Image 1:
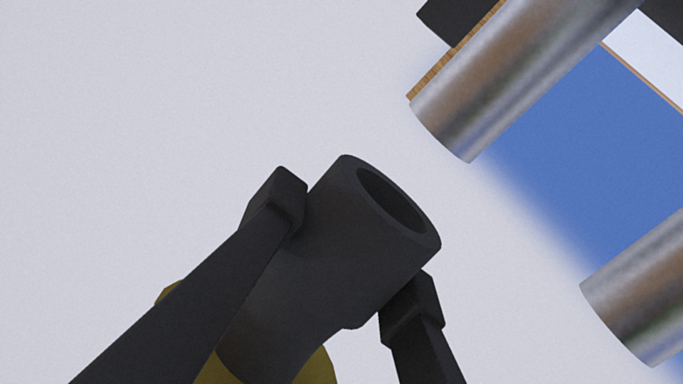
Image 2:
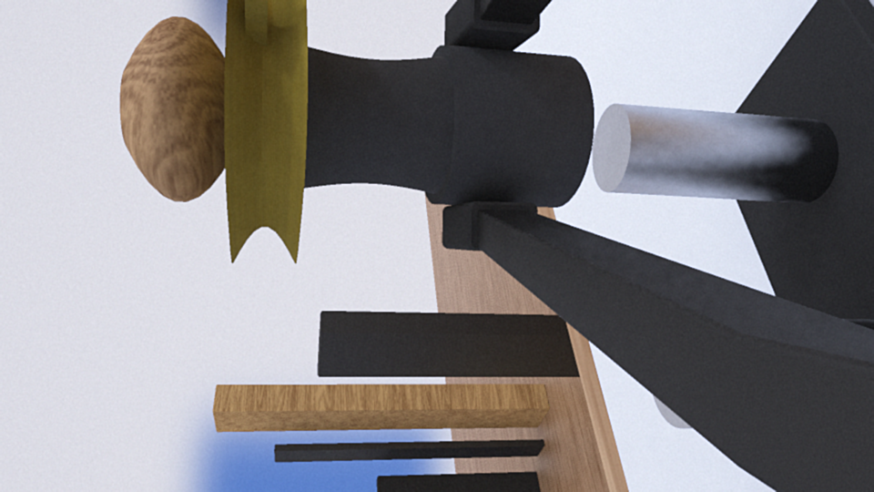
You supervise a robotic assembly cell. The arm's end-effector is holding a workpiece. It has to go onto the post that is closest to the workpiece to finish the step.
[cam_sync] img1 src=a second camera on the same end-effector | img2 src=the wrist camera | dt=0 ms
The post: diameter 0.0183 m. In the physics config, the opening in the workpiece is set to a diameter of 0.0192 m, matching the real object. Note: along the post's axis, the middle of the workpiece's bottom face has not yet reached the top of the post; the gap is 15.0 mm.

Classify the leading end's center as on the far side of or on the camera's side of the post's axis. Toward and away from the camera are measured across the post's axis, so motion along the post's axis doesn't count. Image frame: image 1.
camera's side
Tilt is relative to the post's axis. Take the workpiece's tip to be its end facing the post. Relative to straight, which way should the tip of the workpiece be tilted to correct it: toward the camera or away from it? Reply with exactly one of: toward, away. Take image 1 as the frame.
toward
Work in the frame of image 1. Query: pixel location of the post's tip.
[439, 132]
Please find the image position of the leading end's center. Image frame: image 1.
[391, 199]
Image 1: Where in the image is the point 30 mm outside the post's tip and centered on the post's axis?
[347, 223]
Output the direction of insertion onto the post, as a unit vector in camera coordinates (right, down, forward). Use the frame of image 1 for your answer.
[0.65, -0.67, -0.35]
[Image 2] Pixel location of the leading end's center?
[559, 133]
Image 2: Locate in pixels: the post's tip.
[610, 148]
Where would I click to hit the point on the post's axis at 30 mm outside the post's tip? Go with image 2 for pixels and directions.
[469, 138]
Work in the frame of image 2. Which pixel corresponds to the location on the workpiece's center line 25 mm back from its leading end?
[430, 125]
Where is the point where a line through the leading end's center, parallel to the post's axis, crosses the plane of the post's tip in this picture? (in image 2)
[634, 138]
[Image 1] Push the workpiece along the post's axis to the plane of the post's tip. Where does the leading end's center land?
[444, 148]
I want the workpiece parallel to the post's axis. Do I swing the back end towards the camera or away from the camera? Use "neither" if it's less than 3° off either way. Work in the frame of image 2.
away
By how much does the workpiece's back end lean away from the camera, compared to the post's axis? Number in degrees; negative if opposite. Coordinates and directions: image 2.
-4.1
